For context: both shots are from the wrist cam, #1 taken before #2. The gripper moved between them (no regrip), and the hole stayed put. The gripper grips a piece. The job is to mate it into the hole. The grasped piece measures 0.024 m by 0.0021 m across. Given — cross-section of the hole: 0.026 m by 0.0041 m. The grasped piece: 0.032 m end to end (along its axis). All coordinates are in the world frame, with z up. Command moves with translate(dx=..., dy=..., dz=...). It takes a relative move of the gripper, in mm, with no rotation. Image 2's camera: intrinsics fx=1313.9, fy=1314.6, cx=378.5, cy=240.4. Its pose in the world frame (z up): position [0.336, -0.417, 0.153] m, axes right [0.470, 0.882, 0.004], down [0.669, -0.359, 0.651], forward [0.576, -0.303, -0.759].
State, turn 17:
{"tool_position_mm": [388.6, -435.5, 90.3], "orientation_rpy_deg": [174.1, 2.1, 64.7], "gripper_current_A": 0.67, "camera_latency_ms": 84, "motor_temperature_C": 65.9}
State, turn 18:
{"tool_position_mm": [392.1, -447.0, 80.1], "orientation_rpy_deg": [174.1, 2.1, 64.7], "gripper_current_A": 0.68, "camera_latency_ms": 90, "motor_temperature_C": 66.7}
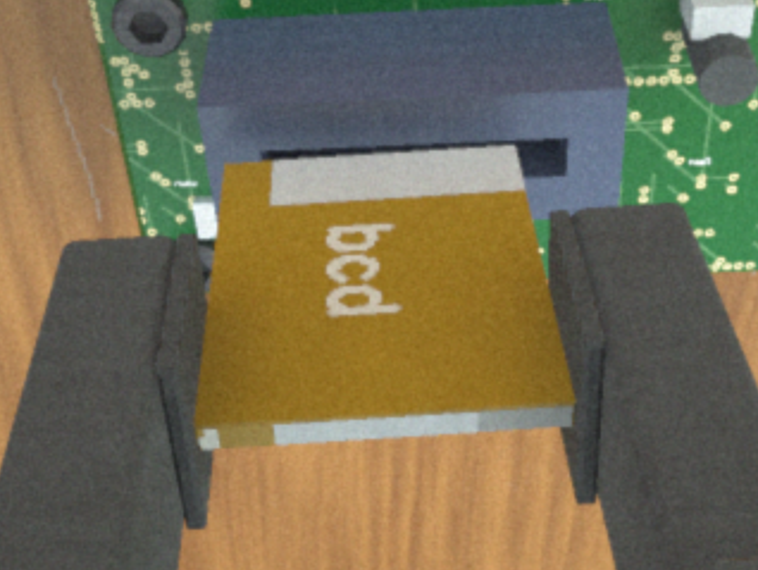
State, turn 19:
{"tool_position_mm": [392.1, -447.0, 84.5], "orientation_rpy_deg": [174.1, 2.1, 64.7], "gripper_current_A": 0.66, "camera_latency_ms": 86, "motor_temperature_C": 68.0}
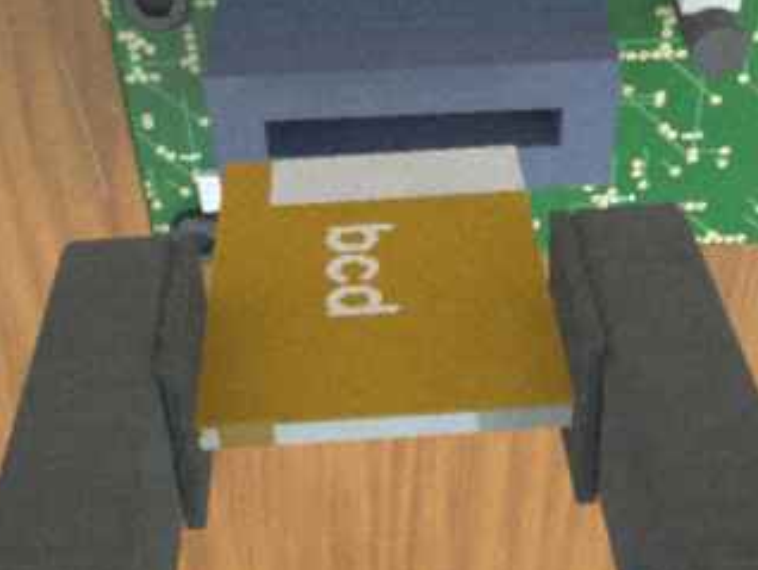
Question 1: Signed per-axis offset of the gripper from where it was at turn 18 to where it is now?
[0.0, 0.0, 4.4]
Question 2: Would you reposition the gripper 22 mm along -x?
translate(dx=-22.0, dy=0.0, dz=0.0)
